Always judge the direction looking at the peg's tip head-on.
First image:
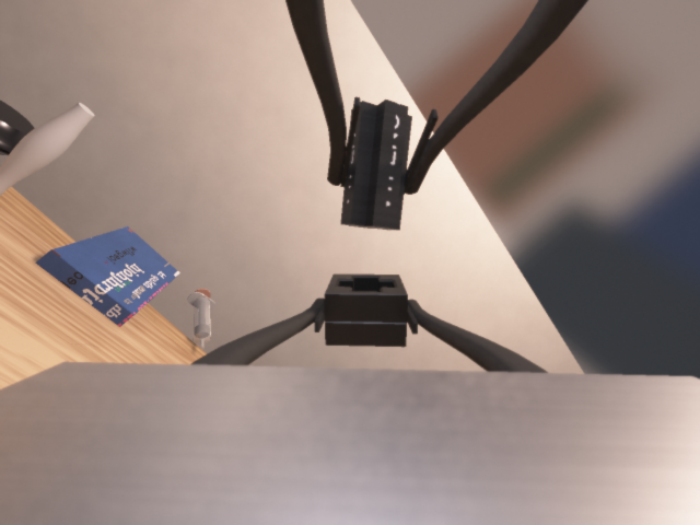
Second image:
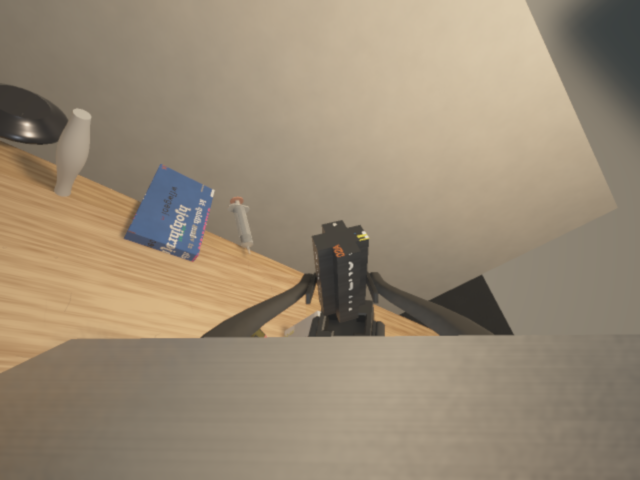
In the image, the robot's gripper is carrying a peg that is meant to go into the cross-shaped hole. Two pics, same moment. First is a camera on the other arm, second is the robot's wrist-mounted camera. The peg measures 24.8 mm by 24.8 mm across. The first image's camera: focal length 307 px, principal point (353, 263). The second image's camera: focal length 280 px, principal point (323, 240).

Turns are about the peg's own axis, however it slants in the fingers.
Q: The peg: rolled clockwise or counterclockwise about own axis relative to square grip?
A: clockwise
